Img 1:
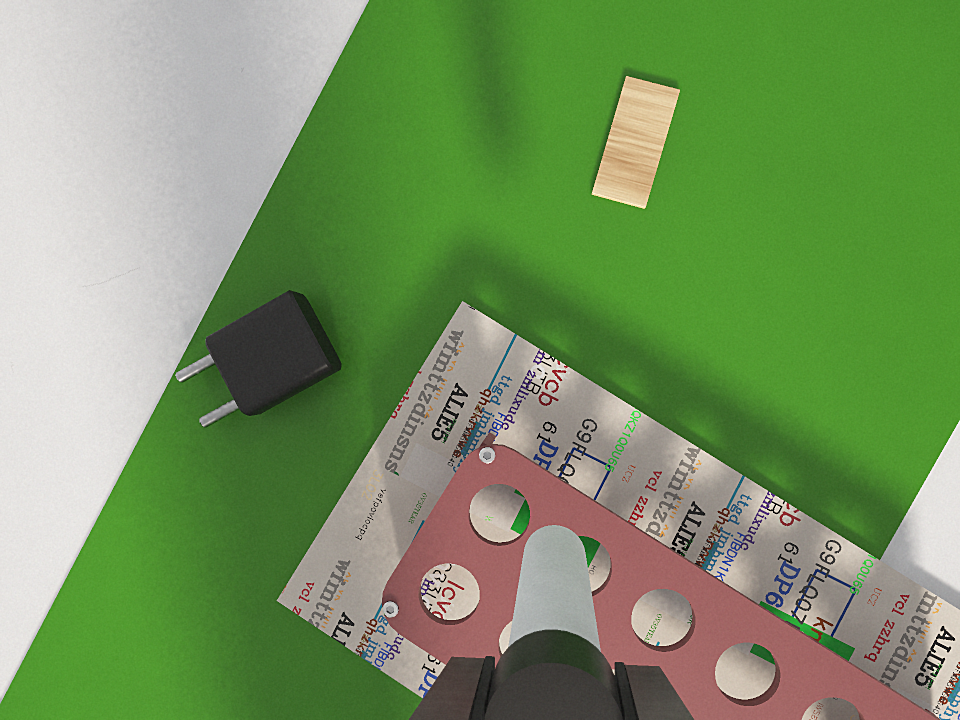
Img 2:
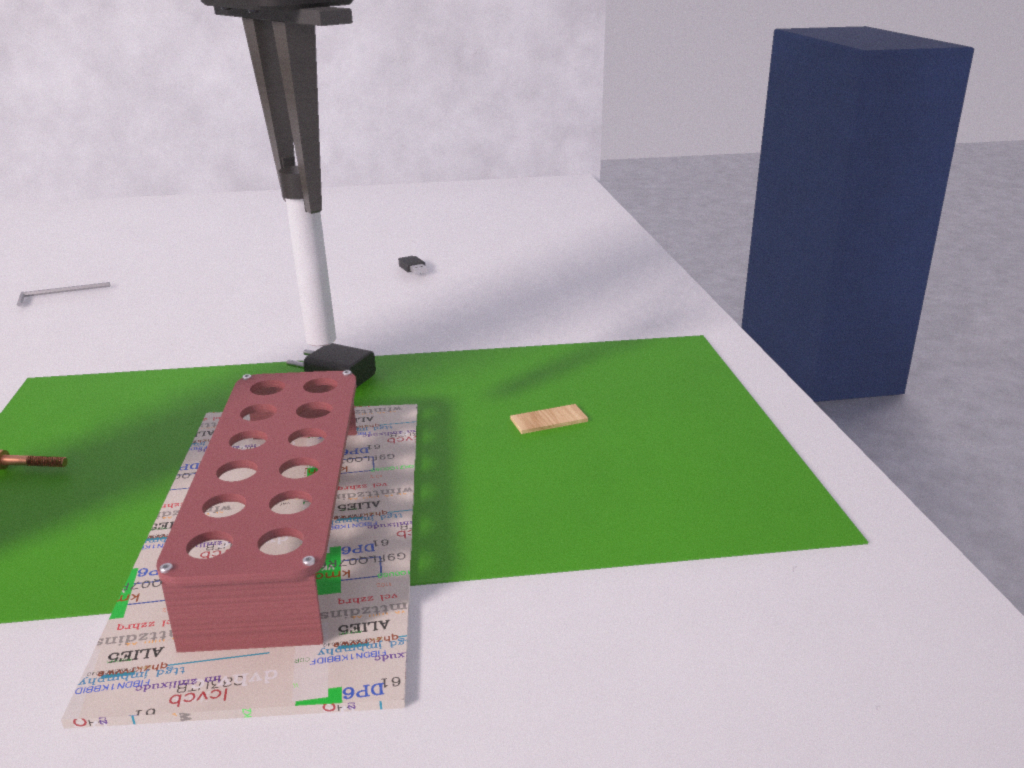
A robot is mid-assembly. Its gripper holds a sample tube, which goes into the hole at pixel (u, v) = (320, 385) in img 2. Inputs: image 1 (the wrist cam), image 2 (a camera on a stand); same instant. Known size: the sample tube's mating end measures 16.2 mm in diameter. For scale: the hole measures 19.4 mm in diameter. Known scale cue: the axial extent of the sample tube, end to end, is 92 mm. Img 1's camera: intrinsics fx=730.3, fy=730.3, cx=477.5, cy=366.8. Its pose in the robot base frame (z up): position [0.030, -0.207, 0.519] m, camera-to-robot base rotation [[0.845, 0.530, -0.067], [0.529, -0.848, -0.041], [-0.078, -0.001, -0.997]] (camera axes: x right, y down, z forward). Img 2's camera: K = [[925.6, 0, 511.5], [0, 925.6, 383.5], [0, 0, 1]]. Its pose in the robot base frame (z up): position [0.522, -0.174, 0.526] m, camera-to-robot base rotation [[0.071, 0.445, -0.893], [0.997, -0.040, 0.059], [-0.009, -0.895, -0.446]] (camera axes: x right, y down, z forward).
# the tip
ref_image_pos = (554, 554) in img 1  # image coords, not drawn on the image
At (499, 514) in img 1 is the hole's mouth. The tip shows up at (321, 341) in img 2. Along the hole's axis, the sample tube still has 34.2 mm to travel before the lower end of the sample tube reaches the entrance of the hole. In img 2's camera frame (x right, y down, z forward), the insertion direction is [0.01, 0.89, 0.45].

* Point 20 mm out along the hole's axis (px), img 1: (495, 528)
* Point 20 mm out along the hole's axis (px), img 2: (316, 353)
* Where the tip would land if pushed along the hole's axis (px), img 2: (327, 397)
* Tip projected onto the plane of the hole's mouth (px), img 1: (551, 526)

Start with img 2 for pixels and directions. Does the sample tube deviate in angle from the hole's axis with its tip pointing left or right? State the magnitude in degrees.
Right, 1°

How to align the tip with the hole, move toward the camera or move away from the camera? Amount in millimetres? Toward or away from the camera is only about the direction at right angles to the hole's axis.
Away, 16 mm

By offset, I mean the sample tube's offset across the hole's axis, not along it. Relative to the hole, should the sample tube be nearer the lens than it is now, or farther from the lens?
Farther

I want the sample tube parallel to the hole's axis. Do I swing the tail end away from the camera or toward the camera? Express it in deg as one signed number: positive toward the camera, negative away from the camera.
1

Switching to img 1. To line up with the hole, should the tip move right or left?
Left

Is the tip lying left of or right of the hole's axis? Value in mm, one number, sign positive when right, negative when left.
16
